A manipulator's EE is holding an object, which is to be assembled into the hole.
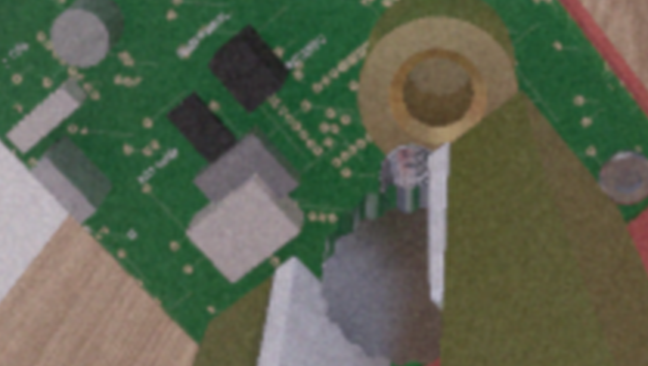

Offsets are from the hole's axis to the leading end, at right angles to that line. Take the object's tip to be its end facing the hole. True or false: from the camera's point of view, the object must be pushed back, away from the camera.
False

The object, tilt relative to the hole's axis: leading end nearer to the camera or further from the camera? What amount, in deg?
Nearer, 5°

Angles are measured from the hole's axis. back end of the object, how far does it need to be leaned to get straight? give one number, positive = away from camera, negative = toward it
-5°

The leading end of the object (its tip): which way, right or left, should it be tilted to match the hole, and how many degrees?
Right, 2°

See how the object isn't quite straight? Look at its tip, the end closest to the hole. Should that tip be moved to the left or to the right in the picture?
Right
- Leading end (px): (412, 172)
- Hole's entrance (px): (437, 96)
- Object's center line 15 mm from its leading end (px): (411, 247)
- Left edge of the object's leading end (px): (381, 170)
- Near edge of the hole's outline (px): (440, 61)
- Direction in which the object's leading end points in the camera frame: [0.01, -0.51, 0.86]
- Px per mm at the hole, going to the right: 10.1
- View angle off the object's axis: 25°
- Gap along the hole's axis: 12.1 mm
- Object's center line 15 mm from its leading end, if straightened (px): (406, 233)
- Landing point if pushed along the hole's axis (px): (416, 131)
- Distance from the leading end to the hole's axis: 4.2 mm
